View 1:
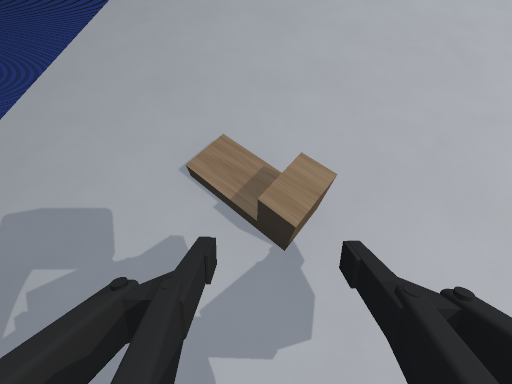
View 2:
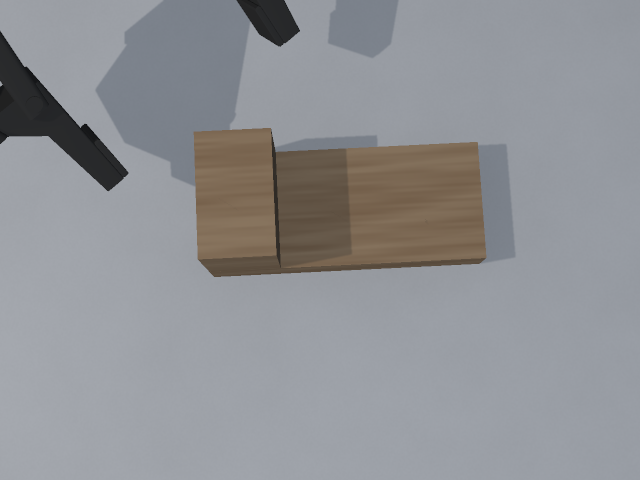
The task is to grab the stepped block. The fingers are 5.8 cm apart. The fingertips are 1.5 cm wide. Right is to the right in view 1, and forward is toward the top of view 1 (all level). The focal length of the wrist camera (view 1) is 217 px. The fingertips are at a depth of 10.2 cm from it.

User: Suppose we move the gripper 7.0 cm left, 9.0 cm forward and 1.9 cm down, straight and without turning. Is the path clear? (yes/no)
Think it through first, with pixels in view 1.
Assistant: Path of the gripper's tip: (278, 252) to (175, 136)
Height above the table: 3.4 cm to 1.5 cm
After 2.1 cm, a finger hits the stepped block at (309, 211).
Answer: no
